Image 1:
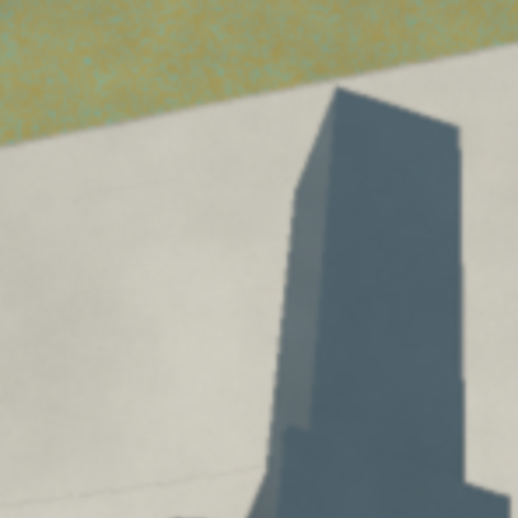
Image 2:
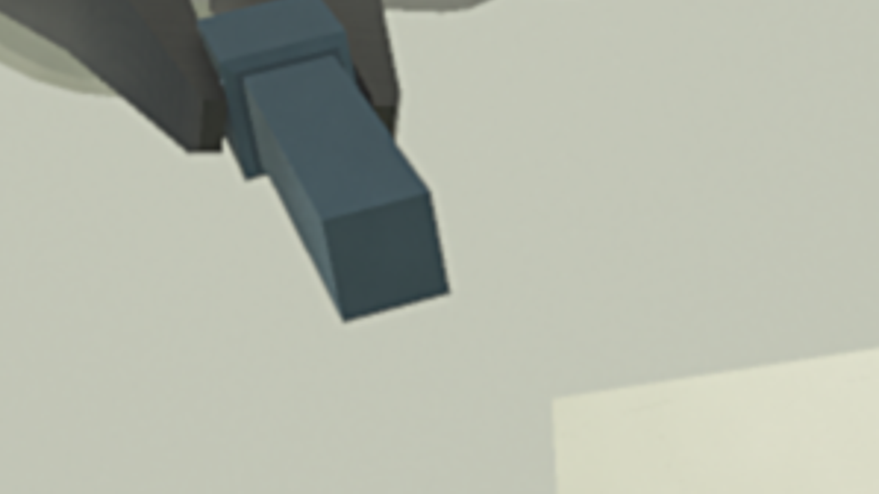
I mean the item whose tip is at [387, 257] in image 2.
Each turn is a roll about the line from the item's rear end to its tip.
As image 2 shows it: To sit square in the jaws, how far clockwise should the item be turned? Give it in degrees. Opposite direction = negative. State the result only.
17
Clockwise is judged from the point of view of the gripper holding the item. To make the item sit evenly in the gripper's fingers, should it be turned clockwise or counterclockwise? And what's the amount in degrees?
Counterclockwise, 17 degrees
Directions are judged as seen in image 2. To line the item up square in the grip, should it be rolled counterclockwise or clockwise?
Clockwise
